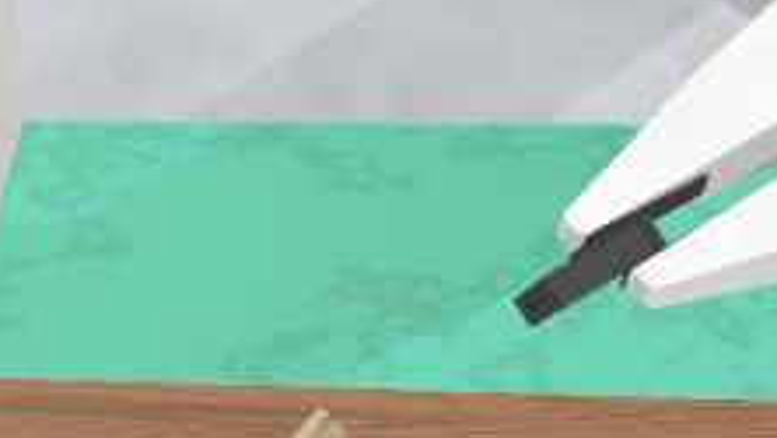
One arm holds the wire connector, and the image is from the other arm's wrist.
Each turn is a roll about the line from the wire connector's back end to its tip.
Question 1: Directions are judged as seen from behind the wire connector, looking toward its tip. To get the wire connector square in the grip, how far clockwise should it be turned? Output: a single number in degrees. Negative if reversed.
25

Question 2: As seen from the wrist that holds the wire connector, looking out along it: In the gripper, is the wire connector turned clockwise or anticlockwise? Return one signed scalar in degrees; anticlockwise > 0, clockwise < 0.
25
